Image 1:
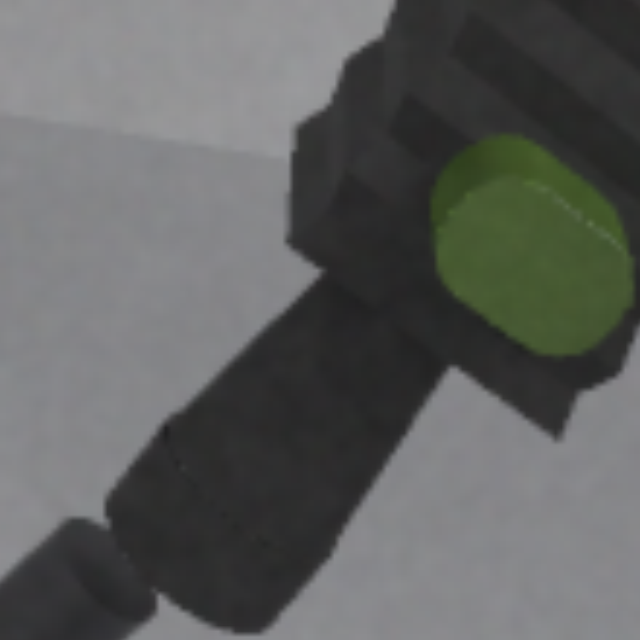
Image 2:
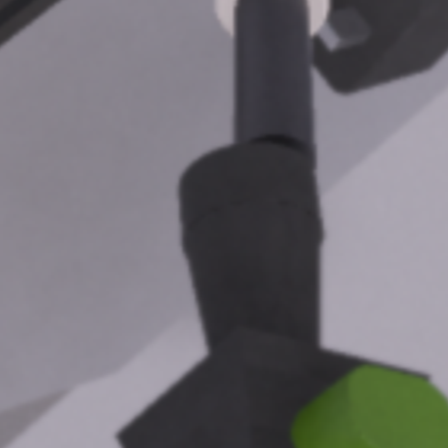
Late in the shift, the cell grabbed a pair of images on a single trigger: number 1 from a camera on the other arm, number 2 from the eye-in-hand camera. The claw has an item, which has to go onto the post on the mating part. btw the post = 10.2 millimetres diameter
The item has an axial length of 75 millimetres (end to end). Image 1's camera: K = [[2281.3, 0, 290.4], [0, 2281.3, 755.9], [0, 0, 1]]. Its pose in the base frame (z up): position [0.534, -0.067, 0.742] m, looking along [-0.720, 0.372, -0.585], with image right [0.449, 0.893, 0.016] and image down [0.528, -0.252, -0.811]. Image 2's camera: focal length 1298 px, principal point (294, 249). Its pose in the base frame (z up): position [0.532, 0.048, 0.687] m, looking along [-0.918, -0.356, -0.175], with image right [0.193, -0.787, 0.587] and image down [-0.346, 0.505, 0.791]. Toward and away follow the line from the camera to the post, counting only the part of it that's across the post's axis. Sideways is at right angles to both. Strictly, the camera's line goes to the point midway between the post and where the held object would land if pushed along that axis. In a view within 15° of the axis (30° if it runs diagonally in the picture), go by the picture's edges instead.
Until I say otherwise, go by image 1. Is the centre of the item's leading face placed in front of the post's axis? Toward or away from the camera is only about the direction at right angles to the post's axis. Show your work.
Image 1: leading end at (189, 561), post at (108, 569)
Image 2: leading end at (247, 183), post at (274, 165)
Let g be the gap along the axis, d the offset away from image 1's camera, and s the offset downward in image 1
s ≈ 3.6 mm
In image 1 it looks 5.1 mm out along the axis: 0.89 g + 0.46 d - 0.01 s = 5.1
In image 2 it looks -3.2 mm across the axis (right is positive): -0.79 d - 0.61 s = -3.2
Solving: g = 5.1 mm, d = 1.3 mm
Answer: No

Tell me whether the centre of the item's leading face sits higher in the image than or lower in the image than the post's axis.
Lower

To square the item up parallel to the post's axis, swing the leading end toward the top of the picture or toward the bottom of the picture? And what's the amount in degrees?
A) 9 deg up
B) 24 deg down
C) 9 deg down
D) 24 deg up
A
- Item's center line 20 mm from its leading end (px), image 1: (347, 368)
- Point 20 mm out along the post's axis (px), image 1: (289, 408)
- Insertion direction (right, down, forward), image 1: [-0.70, 0.55, 0.45]
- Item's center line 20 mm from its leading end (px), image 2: (262, 332)
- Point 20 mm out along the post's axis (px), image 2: (276, 294)
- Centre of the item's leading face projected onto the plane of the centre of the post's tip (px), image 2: (247, 152)
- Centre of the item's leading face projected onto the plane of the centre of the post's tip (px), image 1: (144, 599)
